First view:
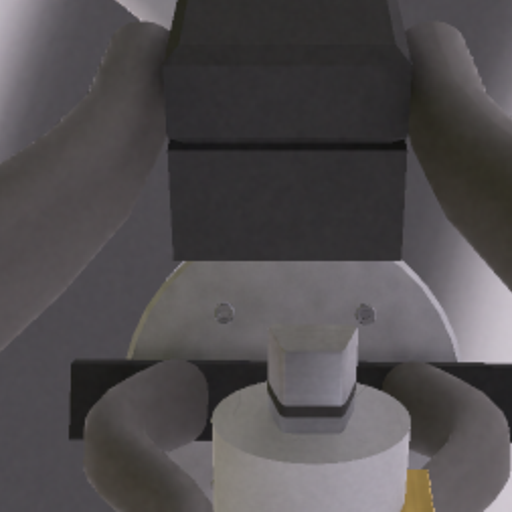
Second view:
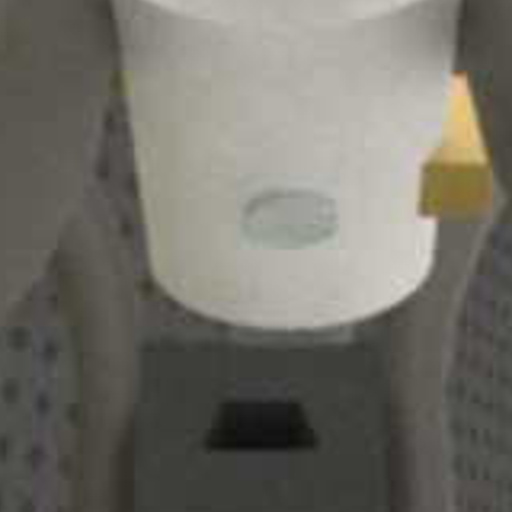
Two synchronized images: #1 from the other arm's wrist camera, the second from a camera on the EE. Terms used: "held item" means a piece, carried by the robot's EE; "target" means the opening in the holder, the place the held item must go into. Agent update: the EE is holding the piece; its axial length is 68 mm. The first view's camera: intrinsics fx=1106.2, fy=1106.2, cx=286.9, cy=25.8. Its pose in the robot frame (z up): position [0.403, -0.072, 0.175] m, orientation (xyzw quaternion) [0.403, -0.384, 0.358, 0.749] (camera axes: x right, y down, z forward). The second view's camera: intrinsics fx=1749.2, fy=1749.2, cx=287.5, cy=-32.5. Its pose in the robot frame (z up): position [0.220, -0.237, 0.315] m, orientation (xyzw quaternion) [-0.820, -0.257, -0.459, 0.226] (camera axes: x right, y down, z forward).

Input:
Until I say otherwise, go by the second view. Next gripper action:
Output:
Move the piece 3.0 mm left and 2.9 mm towards the camera. Then guide it straight in.
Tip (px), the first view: (313, 337)
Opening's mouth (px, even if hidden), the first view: (287, 210)
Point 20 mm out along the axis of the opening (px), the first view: (287, 352)
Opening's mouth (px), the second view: (260, 425)
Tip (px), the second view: (292, 322)
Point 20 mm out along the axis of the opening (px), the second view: (258, 328)
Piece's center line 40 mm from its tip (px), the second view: (288, 58)
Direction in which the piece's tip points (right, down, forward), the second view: [0.01, 0.62, 0.78]
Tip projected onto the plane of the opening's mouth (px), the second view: (291, 396)
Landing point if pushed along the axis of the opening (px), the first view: (315, 226)
